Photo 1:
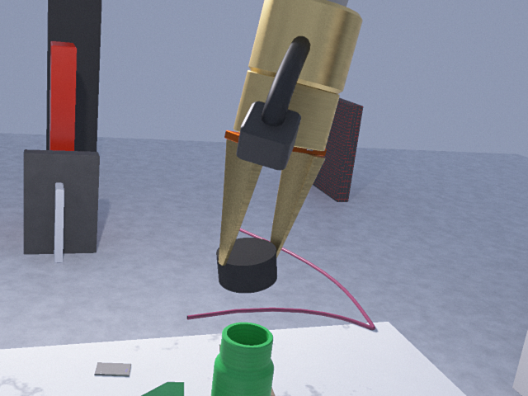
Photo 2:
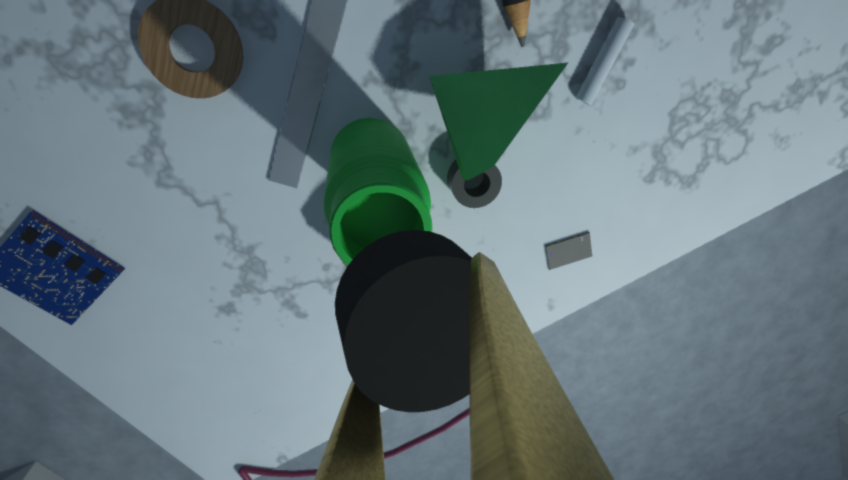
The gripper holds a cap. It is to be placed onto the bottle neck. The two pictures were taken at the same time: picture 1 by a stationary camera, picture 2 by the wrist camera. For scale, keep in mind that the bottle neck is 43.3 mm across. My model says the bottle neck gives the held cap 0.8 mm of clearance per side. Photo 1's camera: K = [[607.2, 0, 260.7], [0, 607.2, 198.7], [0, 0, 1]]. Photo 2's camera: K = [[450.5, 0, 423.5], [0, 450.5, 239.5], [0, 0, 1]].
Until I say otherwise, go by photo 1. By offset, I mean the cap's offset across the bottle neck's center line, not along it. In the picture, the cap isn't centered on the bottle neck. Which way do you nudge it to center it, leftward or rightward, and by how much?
Rightward, 5.3 mm
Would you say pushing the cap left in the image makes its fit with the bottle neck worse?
Yes
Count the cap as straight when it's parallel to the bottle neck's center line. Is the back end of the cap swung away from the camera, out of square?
No
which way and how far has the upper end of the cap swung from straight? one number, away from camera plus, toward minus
-7°
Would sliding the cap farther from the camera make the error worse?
Yes
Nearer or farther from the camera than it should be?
farther
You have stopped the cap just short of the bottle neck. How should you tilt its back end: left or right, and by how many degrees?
Right, 9°
